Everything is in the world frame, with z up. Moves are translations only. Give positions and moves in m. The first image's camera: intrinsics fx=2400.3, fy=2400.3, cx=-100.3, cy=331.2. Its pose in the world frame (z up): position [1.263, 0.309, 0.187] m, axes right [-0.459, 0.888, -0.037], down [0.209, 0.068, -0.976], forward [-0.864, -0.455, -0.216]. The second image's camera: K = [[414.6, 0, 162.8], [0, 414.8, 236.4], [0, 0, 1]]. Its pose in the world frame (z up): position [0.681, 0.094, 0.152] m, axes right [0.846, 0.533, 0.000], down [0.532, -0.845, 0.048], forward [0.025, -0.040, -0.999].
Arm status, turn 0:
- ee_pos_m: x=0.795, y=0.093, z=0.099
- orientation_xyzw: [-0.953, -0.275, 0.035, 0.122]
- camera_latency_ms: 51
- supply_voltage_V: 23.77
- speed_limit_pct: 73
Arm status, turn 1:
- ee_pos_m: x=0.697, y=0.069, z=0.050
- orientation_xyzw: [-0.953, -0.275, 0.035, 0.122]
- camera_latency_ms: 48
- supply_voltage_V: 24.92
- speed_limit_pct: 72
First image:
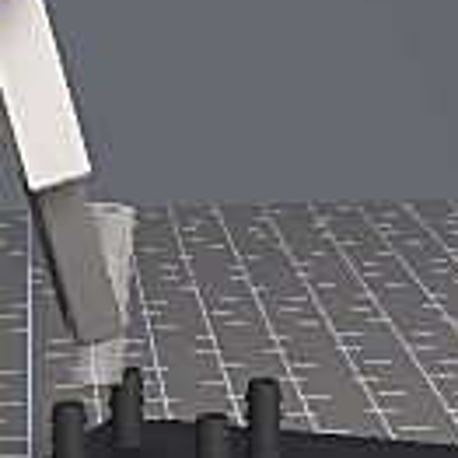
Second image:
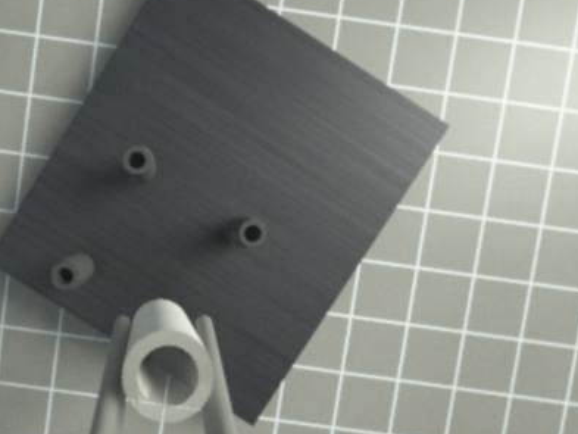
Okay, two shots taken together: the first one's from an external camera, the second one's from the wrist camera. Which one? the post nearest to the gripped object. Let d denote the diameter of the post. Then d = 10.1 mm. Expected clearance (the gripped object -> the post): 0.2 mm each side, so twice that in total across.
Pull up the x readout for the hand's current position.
0.697

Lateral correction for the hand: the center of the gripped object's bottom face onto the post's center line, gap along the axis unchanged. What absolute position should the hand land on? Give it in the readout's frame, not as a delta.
x=0.706, y=0.066, z=0.050

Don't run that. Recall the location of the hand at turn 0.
x=0.795, y=0.093, z=0.099

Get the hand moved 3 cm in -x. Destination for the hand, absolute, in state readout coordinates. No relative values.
x=0.667, y=0.069, z=0.050
